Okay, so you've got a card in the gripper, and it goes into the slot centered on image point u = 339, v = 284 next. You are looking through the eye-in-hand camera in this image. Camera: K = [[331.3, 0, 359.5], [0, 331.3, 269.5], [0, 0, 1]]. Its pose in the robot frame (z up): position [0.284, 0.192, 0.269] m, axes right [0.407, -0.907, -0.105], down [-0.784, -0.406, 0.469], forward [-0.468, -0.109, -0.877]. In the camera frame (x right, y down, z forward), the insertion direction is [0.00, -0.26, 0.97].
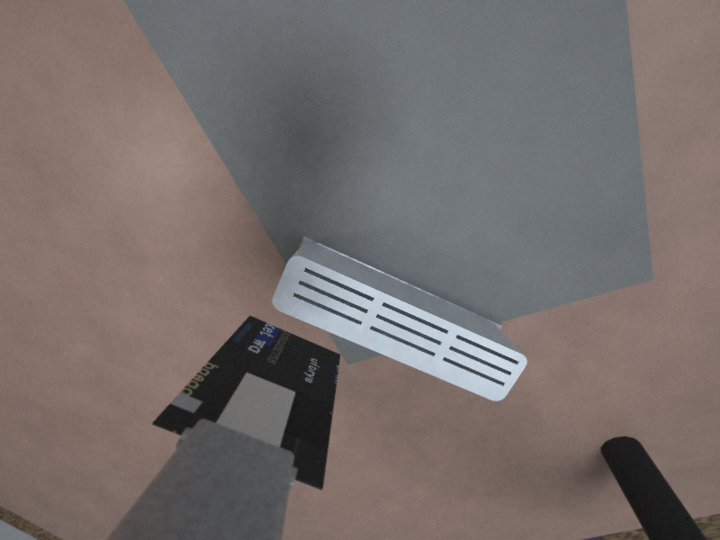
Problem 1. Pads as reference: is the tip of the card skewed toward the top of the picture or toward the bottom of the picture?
Down
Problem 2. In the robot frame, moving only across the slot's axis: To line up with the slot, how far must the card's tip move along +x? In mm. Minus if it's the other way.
15.0
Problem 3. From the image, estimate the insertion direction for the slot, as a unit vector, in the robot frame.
[-0.25, 0.00, -0.97]
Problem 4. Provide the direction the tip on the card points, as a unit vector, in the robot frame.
[-0.27, -0.02, -0.96]
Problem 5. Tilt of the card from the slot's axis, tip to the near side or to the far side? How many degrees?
2° to the far side
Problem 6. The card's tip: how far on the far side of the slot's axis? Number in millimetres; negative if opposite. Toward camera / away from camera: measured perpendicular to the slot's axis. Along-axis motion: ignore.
13.5
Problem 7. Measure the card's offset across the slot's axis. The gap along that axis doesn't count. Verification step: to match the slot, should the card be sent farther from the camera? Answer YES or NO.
NO
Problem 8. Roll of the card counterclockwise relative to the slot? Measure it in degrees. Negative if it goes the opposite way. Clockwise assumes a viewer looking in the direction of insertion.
0
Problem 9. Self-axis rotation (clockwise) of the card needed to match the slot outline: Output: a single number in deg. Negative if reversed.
0
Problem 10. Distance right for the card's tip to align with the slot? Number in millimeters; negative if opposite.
16.8
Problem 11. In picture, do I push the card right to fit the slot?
Yes
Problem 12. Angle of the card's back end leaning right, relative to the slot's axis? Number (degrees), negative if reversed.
-1
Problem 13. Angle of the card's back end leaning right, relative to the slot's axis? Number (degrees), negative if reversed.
-1
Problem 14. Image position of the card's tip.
[295, 335]
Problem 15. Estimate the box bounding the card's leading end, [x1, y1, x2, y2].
[251, 316, 338, 354]
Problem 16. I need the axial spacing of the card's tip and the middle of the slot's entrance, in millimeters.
68.3
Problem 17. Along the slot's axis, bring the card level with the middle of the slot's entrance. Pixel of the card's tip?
[312, 294]
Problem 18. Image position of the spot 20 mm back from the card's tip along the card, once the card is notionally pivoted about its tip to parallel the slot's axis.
[287, 354]
